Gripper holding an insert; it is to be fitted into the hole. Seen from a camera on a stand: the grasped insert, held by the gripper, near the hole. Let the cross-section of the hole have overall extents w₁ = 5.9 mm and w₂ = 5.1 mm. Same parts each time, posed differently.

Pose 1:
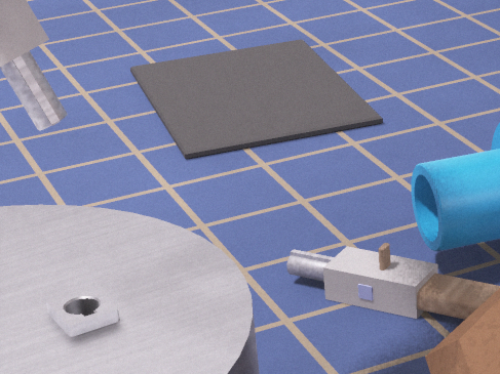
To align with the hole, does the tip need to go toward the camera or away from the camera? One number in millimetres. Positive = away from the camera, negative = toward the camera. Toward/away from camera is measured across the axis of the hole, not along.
0
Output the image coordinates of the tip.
(53,122)
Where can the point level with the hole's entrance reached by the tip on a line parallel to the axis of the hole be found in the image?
(82,304)

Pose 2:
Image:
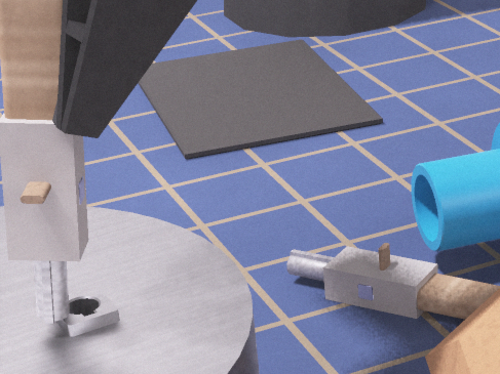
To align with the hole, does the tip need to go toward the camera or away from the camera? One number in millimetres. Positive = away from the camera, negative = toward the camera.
2
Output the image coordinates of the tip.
(53,314)
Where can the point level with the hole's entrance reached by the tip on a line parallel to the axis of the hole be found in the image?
(53,316)

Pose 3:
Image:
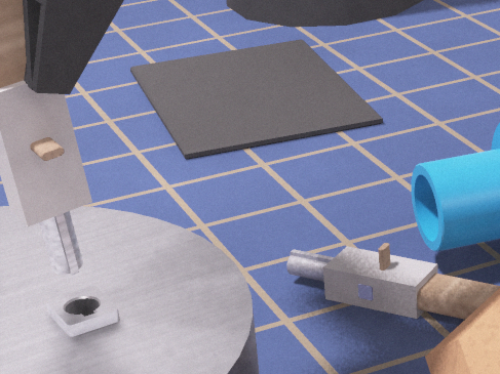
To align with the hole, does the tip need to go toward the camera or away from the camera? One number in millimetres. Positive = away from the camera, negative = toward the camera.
-5
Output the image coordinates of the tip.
(68,266)
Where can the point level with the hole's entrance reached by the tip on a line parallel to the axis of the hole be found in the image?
(72,292)

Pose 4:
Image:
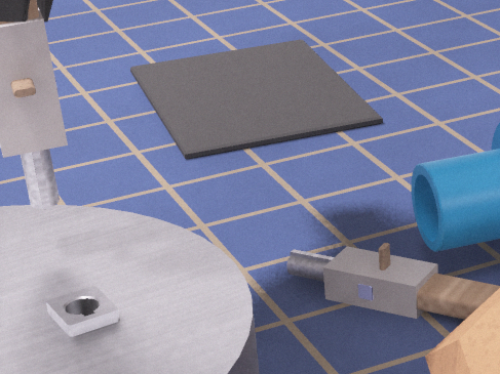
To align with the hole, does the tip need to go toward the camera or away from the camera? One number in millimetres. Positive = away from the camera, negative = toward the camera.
-26
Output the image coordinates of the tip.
(45,202)
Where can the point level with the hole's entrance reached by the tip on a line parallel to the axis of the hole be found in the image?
(50,235)

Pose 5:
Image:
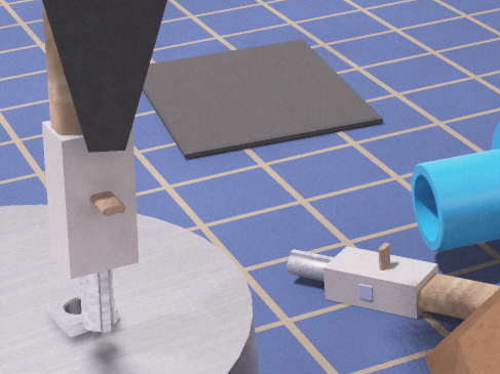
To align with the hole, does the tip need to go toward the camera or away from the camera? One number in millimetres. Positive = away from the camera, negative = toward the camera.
8
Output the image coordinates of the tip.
(99,323)
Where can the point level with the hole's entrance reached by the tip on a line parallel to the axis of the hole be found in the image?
(99,327)

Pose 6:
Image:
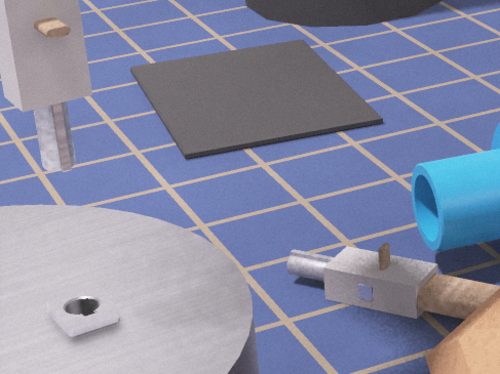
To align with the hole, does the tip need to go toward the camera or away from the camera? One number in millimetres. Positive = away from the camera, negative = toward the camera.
0
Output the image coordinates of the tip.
(59,164)
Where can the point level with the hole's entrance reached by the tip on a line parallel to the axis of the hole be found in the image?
(82,305)

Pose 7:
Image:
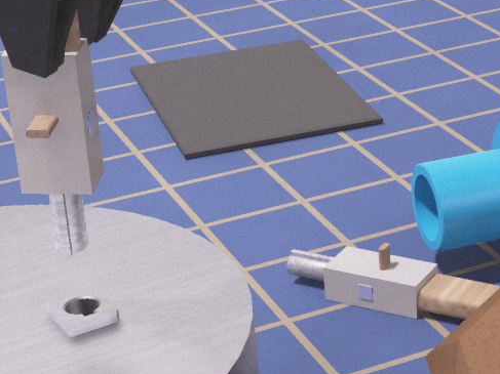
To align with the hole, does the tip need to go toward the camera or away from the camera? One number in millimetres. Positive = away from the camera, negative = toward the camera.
0
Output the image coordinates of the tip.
(72,246)
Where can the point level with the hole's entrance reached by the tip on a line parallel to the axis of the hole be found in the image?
(81,305)

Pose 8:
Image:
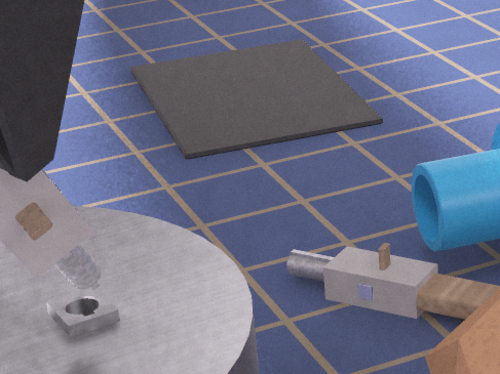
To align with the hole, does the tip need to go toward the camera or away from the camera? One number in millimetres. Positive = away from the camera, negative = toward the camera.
3
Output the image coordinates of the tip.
(87,276)
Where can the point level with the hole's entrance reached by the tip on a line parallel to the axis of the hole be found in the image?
(92,311)
